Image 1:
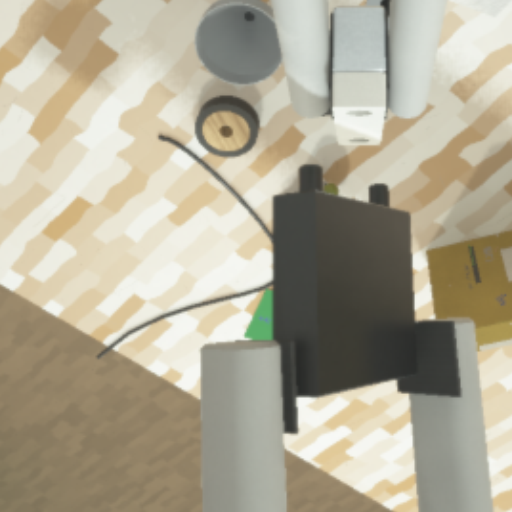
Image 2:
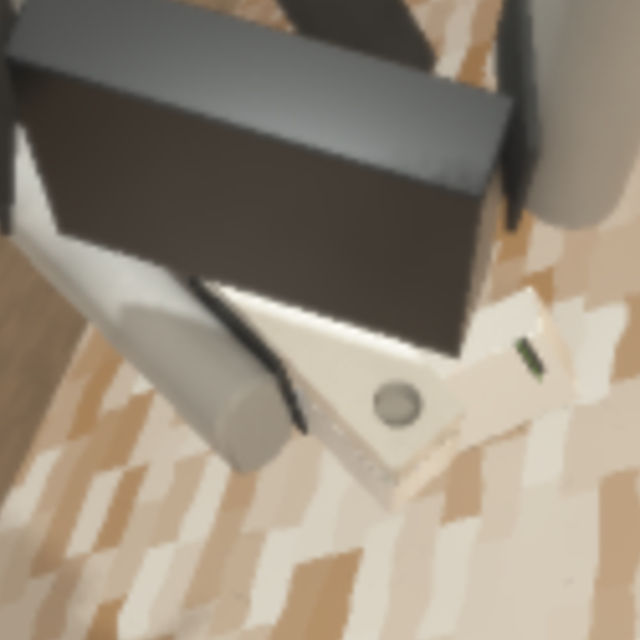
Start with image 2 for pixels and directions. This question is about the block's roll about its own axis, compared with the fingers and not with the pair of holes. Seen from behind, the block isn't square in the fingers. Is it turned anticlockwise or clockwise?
clockwise
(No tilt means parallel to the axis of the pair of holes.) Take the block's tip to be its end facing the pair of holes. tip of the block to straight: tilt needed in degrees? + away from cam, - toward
+3°
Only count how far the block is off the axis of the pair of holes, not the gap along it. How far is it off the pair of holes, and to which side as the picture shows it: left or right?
3 mm to the left
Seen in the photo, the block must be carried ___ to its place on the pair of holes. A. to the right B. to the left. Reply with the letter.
A
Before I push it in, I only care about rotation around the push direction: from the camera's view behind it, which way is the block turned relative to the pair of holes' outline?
Counterclockwise
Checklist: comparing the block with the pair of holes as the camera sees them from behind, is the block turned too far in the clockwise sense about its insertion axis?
No
